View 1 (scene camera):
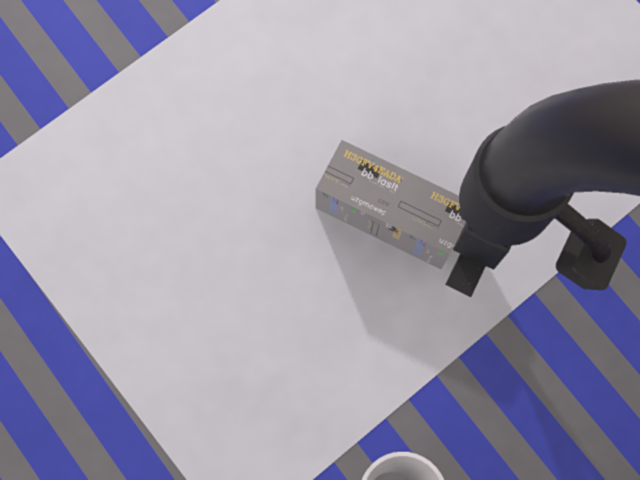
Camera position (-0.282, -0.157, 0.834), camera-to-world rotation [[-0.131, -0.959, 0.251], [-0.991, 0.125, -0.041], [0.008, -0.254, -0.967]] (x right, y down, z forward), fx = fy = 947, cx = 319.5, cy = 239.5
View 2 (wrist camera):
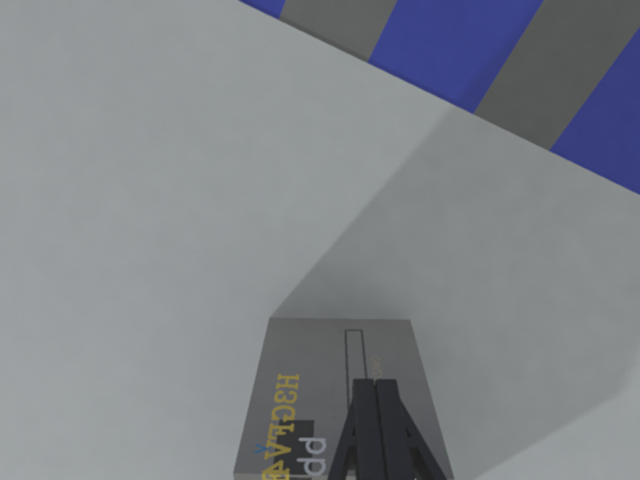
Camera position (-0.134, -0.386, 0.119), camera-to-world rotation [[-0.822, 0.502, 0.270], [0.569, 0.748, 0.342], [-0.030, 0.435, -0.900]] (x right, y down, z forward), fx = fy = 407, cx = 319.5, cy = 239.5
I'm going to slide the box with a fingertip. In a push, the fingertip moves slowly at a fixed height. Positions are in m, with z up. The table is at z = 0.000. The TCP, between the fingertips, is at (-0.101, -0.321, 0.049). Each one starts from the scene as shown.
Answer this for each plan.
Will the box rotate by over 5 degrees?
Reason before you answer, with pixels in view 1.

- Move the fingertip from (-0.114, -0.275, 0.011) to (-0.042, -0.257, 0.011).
Center of mass: (392, 205)
Path: (418, 278) to (387, 203)
The line of the push goes through the center of mass.
The fingertip meets that side 48° from head-on, so it slides along it, and the force ends up right of the center of mass.
That turns it counterclockwise.
Answer: Yes

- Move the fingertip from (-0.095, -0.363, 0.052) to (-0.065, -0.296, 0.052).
Center of mass: (392, 205)
Path: (522, 233) to (439, 209)
Looking along the push, its line passes 0.001 m right of the center of mass.
That leaves almost no lever to turn it.
Answer: No

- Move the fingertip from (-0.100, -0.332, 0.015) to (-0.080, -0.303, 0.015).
Center of mass: (392, 205)
Path: (480, 253) to (444, 236)
The line of the push goes through the center of mass.
That leaves almost no lever to turn it.
Answer: No

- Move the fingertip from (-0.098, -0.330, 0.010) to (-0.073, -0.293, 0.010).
Center of mass: (392, 205)
Path: (476, 253) to (431, 231)
The line of the push goes through the center of mass.
That leaves almost no lever to turn it.
Answer: No
